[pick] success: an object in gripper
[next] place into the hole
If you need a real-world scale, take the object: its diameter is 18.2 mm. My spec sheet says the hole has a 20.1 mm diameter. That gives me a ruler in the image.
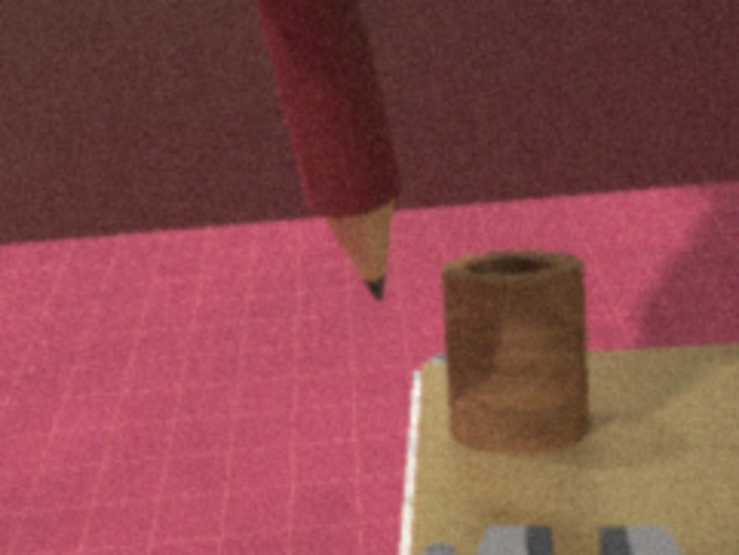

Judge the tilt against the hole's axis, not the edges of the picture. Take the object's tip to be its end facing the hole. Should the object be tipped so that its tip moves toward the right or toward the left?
Its tip should move toward the left.
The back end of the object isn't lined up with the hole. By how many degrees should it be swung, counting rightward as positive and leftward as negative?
+7°
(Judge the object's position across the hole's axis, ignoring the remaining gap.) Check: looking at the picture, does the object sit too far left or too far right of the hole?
Too far left
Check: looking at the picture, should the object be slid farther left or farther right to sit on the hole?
Farther right
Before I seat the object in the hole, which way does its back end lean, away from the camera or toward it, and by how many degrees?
Toward the camera, by 20 degrees.
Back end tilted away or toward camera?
toward
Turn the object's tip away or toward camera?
toward
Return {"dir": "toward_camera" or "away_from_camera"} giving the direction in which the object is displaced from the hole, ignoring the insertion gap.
{"dir": "toward_camera"}
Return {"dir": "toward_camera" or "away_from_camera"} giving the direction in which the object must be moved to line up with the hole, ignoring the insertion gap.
{"dir": "away_from_camera"}
